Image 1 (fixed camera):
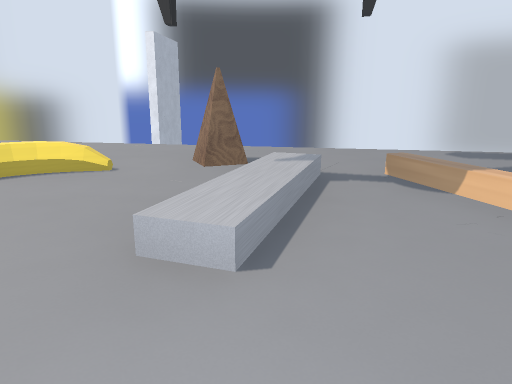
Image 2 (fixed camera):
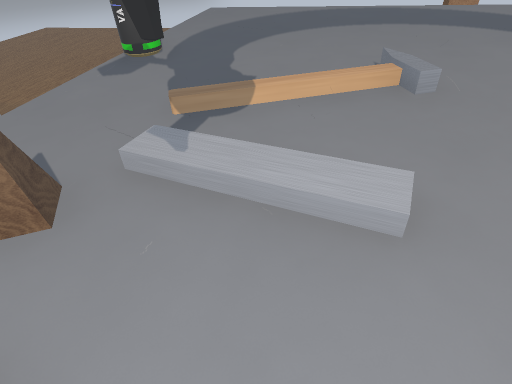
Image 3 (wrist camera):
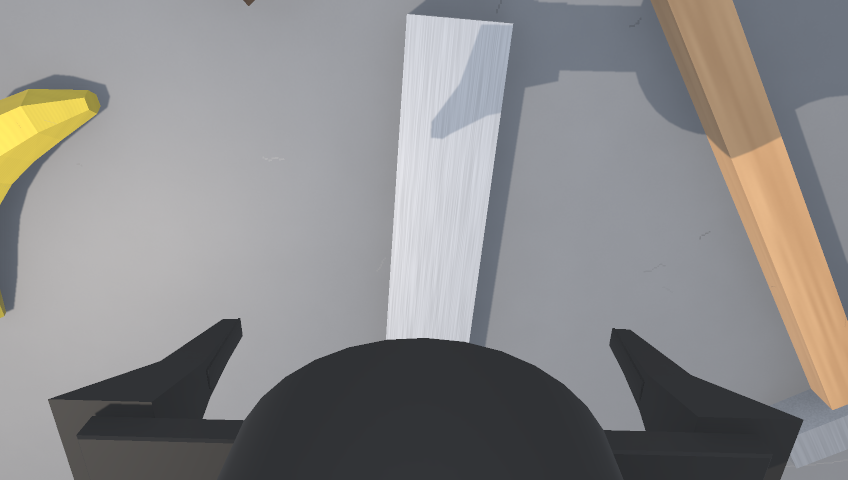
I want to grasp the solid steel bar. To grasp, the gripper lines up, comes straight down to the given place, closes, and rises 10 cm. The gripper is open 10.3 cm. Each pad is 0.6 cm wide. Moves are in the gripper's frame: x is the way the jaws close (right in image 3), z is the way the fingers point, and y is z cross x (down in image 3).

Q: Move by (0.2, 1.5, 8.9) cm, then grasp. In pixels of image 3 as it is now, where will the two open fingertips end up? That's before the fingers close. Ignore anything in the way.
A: (317, 245) and (549, 251)

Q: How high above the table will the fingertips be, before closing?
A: 0.7 cm

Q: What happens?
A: It's held firmly, and lifts cleanly.
